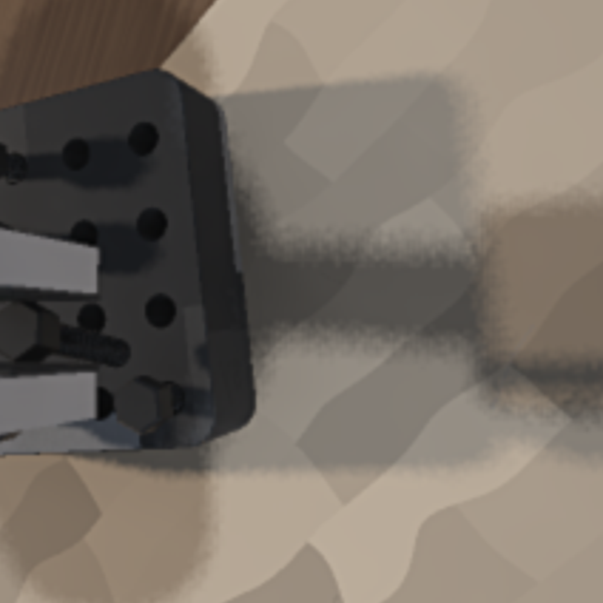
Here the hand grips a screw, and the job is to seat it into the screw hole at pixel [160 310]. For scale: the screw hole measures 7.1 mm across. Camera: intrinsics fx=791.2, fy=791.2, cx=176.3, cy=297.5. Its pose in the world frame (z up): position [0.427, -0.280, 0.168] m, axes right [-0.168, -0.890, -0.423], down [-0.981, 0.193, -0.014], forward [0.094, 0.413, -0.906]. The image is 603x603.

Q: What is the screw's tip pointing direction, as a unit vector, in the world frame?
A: [-0.16, 0.03, -0.99]
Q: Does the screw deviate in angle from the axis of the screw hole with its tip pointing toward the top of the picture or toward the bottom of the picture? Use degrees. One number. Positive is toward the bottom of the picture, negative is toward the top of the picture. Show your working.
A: Tip at (118,353)
30 mm back along its center line: (28,332)
If it were straight, that would be at (27,362)
The difference has a component of 29.5 px toward the top of the picture
At about 6.16 px/mm, that's 29.5 / 6.16 = 4.8 mm
Its back end leans asin(4.8 / 30) = 9° that way, so its tip points toward the bottom of the picture
Answer: 9
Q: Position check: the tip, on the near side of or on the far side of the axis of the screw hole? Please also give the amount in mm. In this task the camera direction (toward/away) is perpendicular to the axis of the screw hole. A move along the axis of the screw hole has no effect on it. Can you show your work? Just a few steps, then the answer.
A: Tip at (118,353), screw hole at (160,310)
Gap along the axis ≈ 7.5 mm
Pushed straight in, it lands at (136,351)
Its miss has a component of 26.5 px to the far side
Scale that way ≈ 4.37 px/mm
Offset = 26.5 / 4.37 = 6.1 mm
Answer: far side, 6.1 mm
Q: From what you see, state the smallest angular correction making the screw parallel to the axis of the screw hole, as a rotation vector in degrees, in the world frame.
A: [-1, -9, 0]
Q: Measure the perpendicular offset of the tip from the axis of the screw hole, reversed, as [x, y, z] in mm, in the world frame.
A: [7.2, -7.0, 0.0]
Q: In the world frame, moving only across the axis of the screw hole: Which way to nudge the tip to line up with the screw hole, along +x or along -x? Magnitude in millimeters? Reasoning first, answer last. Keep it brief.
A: Move toward the bottom of the picture ≈ -8.0 mm, along [-0.99, 0.13, 0.00]
Move to the far side ≈ -6.0 mm, along [0.13, 0.99, 0.00]
x: -8.0 × -0.99 + -6.0 × 0.13 = 7.1 mm
Answer: +x, 7.1 mm
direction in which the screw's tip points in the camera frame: [0.42, 0.17, 0.89]
